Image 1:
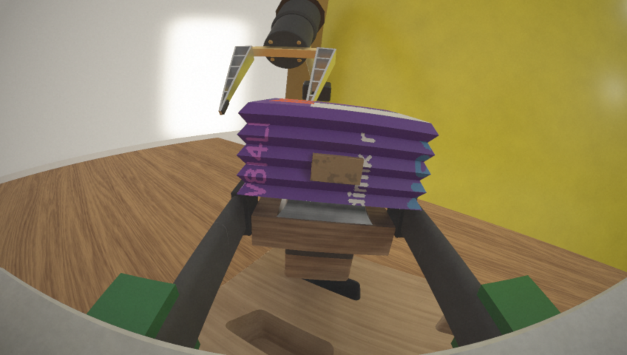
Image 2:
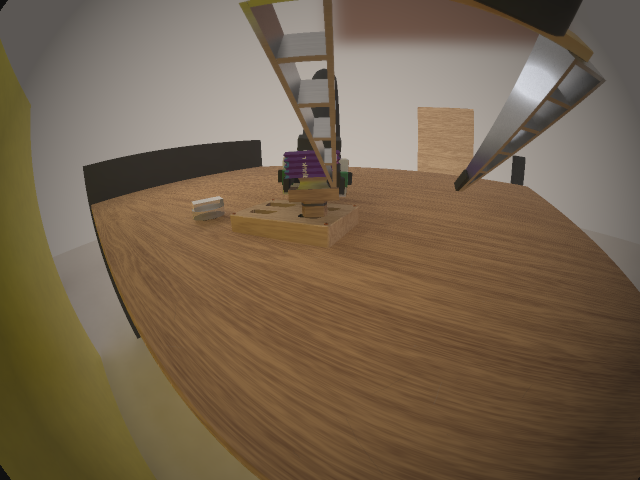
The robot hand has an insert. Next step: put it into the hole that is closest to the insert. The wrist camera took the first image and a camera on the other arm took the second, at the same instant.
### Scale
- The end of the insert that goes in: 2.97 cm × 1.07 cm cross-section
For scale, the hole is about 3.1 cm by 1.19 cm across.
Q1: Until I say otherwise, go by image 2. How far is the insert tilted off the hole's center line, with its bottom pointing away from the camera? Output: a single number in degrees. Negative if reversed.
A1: 0

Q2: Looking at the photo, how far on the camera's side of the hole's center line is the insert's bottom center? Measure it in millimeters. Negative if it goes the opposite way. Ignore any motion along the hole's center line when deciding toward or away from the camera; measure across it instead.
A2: 4

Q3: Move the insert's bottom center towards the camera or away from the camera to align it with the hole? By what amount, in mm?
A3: away, 4 mm

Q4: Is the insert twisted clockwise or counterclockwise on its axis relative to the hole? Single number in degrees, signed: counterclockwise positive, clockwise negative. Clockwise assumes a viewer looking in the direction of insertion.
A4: 28

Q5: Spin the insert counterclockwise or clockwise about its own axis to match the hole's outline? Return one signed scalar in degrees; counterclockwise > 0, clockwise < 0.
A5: -28

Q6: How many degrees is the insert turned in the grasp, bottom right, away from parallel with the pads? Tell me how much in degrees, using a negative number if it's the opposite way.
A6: 4
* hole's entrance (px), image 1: (331, 281)
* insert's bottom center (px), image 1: (316, 272)
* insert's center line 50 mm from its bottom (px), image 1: (328, 172)
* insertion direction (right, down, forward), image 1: [-0.10, 0.93, 0.34]
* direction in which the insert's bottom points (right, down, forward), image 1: [-0.10, 0.93, 0.34]
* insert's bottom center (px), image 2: (314, 216)
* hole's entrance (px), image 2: (308, 216)
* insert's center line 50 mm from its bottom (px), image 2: (313, 173)
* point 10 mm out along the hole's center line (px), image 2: (308, 208)
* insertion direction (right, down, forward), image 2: [0.03, 0.93, 0.35]
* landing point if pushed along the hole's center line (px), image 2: (314, 217)
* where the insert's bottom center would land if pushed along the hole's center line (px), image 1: (316, 274)
